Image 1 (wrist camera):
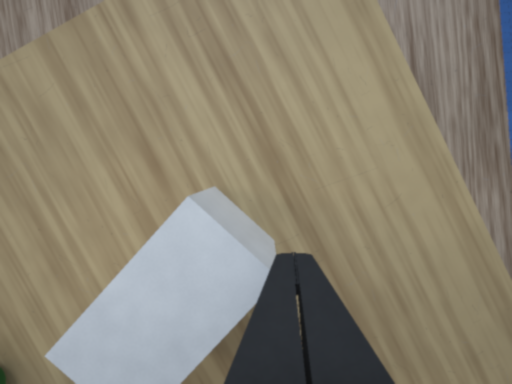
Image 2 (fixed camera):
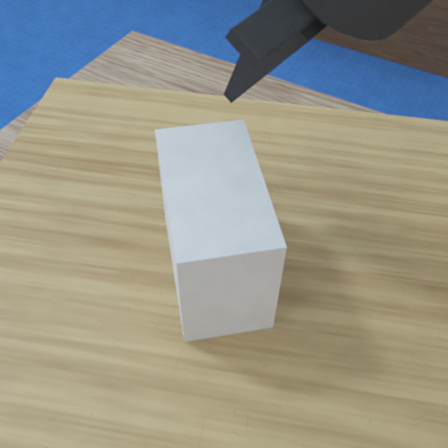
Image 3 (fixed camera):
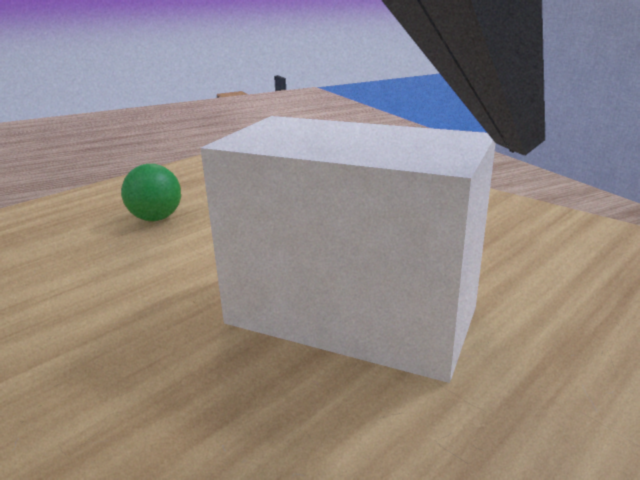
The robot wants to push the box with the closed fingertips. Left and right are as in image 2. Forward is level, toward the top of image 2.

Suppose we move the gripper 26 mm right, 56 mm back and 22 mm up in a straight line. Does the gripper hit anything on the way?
No.
